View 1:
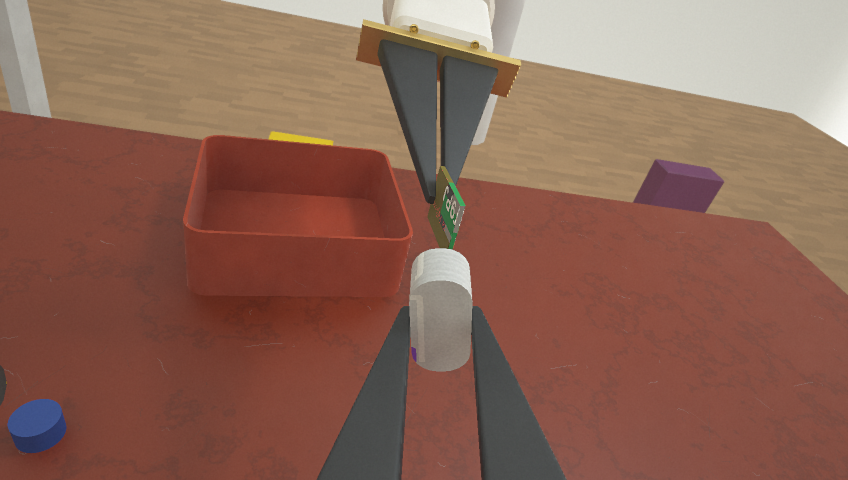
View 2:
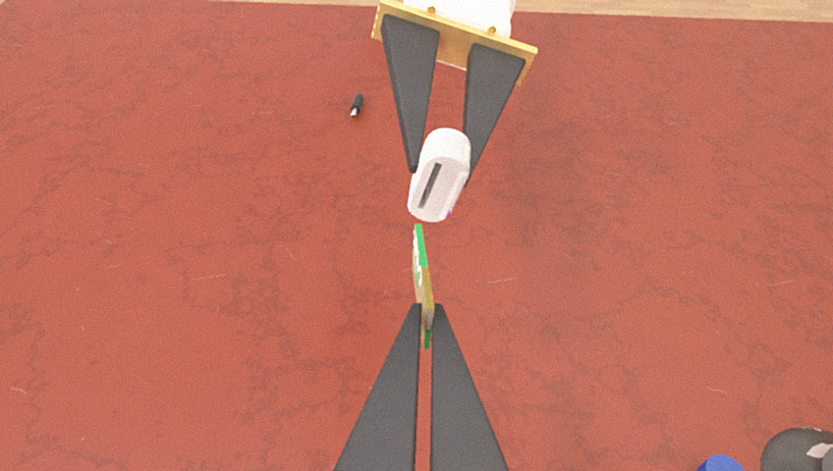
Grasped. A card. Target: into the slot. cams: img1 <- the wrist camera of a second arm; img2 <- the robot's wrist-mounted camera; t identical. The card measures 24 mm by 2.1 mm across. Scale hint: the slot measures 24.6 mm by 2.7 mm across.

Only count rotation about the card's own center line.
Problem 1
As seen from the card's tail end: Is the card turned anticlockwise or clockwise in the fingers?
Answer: Clockwise
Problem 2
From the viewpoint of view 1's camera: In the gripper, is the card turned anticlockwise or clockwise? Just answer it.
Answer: Anticlockwise
